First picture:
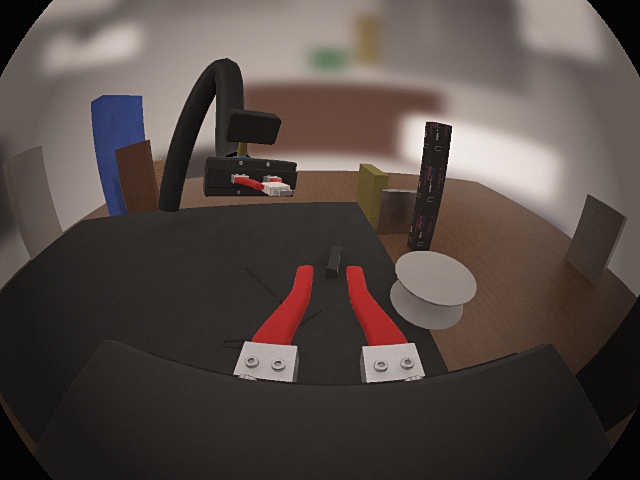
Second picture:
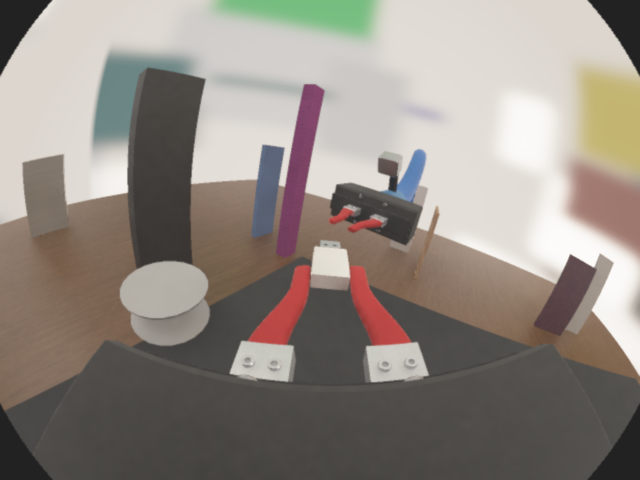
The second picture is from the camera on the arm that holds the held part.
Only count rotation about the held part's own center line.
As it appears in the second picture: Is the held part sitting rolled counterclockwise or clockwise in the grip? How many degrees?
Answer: 6° clockwise
